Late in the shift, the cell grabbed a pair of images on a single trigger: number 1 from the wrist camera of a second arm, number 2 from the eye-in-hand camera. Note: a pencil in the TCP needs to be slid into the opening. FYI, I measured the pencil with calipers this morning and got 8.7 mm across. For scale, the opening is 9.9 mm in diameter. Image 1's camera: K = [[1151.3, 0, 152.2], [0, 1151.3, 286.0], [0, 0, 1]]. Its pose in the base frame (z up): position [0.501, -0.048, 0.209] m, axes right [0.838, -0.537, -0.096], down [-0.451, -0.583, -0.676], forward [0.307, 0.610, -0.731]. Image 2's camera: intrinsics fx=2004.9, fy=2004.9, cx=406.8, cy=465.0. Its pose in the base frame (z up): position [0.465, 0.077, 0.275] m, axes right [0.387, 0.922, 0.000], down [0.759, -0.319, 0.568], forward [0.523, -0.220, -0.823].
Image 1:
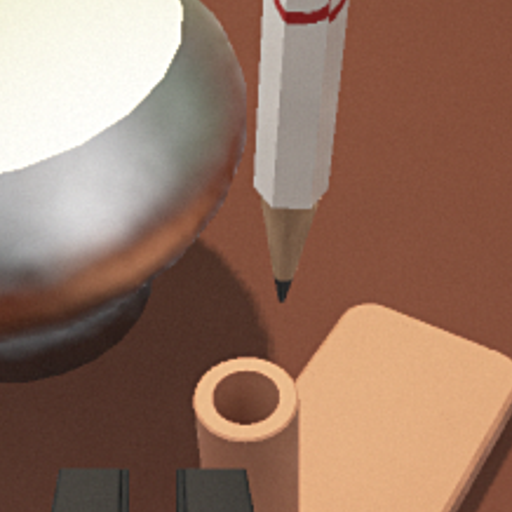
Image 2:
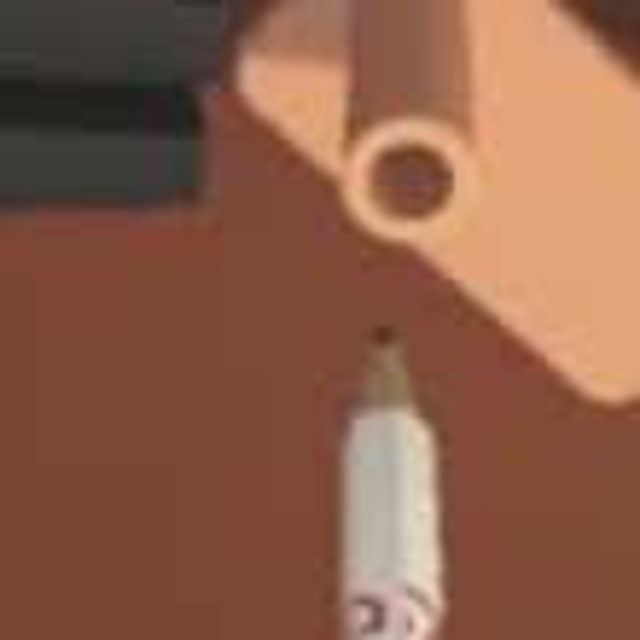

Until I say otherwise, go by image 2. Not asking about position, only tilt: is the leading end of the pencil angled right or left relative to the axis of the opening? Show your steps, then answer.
Leading end at [383, 326]
30 mm back along its center line: [389, 515]
If it were straight, that would be at [380, 495]
The difference has a component of 8.8 px right
At about 11.01 px/mm, that's 8.8 / 11.01 = 0.8 mm
Its rear end leans asin(0.8 / 30) = 2° that way, so its leading end points left
Final answer: left

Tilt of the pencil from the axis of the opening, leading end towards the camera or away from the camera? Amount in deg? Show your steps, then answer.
If it were straight, the pencil would be seen about 31° from end-on
It's seen about 35° from end-on
Its rear end leans 35 - 31 = 4° away from the camera, so its leading end points towards the camera
Final answer: 4° towards

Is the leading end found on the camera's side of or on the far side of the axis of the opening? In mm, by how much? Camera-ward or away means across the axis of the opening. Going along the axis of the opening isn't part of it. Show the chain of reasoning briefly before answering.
Image 2: leading end at [383, 326], opening at [410, 182]
Image 1: leading end at [281, 300], opening at [245, 397]
Let g be the gap along the axis, d the offset away from image 2's camera, and s the offset to the right in image 2
s ≈ -2.7 mm
In image 2 it looks 14.6 mm out along the axis: 0.45 g + 0.89 d + 0.01 s = 14.6
In image 1 it looks 12.3 mm out along the axis: 0.6 g + 0.13 d + 0.79 s = 12.3
Solving: g = 23.0 mm, d = 4.8 mm
Final answer: 4.8 mm to the far side
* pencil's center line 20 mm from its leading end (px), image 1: [291, 181]
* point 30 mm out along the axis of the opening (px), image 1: [237, 253]
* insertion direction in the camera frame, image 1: [0.10, 0.68, 0.73]
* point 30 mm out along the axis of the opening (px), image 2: [410, 320]
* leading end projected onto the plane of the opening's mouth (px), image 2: [385, 222]
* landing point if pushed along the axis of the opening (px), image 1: [283, 405]

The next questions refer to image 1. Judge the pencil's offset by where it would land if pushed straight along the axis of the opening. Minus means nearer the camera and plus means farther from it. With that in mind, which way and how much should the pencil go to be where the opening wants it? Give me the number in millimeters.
+1.6 mm

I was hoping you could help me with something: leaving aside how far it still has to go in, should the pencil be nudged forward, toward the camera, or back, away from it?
back
